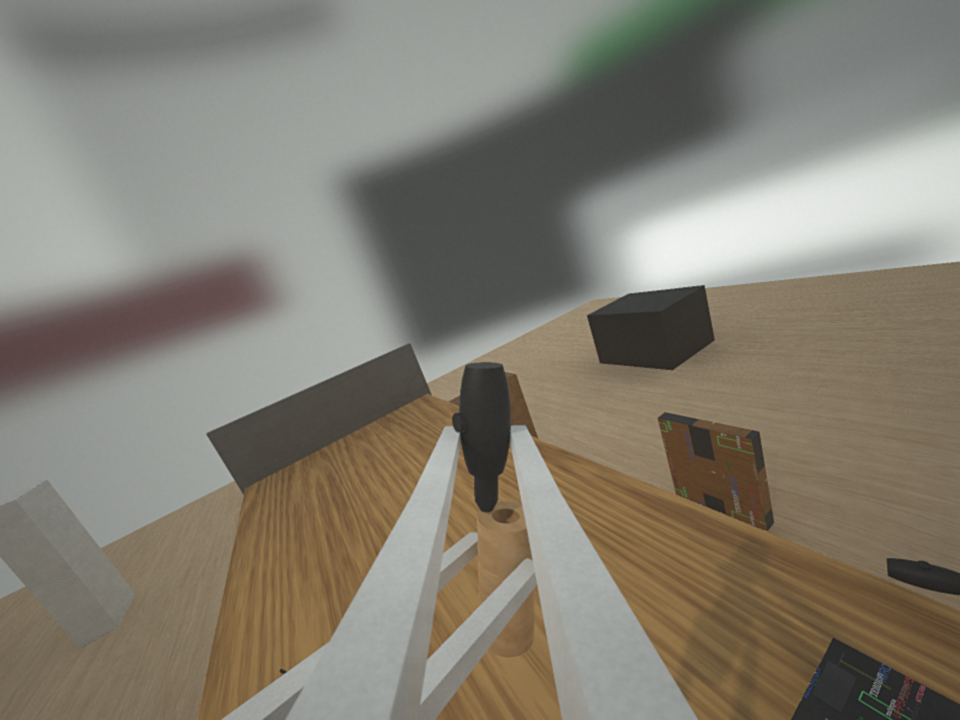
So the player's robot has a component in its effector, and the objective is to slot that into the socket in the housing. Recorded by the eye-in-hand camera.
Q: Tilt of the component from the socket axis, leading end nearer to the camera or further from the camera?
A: further

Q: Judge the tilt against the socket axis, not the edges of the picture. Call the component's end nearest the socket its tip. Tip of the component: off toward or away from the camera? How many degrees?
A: Away, 2°

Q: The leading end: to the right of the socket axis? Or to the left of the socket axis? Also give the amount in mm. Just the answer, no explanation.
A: 7.4 mm left

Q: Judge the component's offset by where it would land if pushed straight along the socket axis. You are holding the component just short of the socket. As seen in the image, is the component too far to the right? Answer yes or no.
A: No

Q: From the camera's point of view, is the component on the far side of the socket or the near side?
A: The far side

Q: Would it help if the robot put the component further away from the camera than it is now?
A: No

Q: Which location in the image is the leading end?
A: (486, 508)

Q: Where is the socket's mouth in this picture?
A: (505, 515)

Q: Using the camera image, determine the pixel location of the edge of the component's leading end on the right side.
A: (493, 508)

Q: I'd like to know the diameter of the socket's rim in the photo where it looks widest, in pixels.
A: 28

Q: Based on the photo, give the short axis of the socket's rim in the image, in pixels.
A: 15

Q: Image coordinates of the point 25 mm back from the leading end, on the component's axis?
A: (485, 447)

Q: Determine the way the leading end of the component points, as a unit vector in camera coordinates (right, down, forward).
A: [0.02, 0.99, 0.16]

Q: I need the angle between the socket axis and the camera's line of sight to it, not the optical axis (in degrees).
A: 60

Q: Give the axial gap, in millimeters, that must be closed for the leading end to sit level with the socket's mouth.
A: 1.8 mm

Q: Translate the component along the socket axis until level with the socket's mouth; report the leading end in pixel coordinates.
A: (486, 513)

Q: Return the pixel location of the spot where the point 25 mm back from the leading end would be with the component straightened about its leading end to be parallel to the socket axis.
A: (485, 446)
